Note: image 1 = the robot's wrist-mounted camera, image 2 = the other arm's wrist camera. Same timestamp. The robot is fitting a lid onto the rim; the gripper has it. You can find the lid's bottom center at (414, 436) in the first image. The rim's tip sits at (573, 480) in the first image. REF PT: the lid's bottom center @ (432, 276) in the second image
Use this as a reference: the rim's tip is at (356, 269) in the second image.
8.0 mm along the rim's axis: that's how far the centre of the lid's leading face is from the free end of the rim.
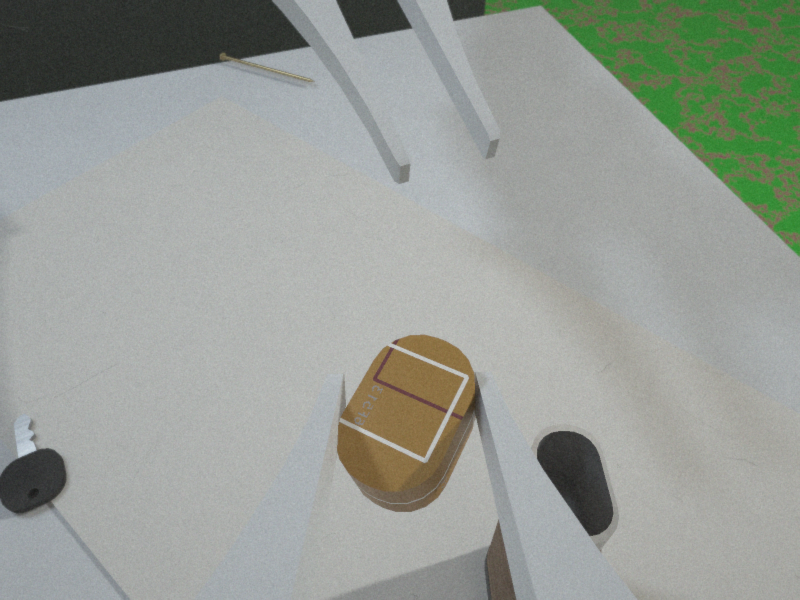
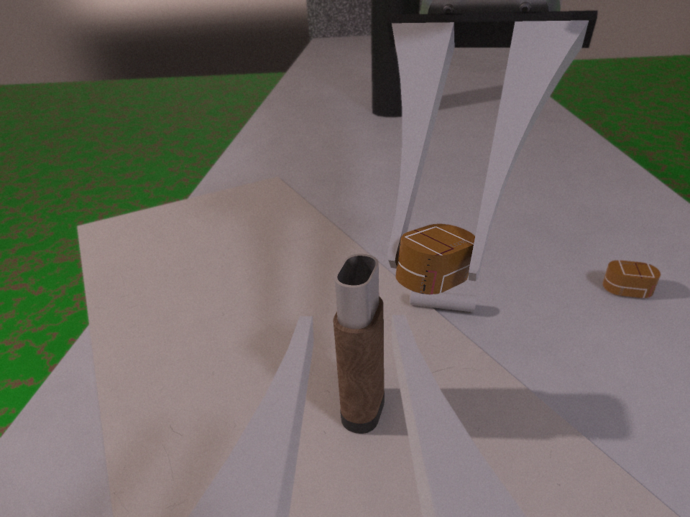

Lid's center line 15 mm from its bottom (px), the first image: (406, 410)
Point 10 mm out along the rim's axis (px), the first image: (583, 461)
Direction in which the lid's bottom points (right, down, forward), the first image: [0.12, 0.52, 0.84]
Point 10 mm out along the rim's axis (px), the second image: (356, 250)
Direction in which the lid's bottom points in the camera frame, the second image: [-0.08, 0.88, 0.47]
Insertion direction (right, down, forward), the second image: [0.05, 0.84, 0.54]
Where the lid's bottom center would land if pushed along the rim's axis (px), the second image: (431, 292)
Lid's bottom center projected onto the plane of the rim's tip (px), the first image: (414, 452)
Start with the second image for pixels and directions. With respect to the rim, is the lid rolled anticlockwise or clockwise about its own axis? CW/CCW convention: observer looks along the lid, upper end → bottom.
Clockwise
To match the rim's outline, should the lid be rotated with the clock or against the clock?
against
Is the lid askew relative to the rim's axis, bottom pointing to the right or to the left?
Left
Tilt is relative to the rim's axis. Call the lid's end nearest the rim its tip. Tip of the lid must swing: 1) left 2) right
2
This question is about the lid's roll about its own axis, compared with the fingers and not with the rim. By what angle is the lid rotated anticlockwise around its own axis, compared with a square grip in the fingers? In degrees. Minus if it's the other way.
-28
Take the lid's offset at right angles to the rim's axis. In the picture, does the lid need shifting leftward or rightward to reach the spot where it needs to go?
It needs shifting leftward.
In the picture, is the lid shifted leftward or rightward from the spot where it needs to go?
It's shifted rightward.
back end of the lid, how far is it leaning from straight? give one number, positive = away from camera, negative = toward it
+5°
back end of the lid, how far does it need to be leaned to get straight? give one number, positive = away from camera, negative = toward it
-5°
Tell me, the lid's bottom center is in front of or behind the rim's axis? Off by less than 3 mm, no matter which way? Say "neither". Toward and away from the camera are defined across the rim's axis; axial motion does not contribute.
In front
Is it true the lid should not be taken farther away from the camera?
No
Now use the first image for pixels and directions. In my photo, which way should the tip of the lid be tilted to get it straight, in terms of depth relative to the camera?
Toward the camera
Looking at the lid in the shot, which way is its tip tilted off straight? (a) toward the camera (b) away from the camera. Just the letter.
b
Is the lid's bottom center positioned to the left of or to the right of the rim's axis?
Left
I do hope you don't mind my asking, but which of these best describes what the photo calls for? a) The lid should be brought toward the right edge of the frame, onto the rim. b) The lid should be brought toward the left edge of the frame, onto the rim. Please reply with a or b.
a
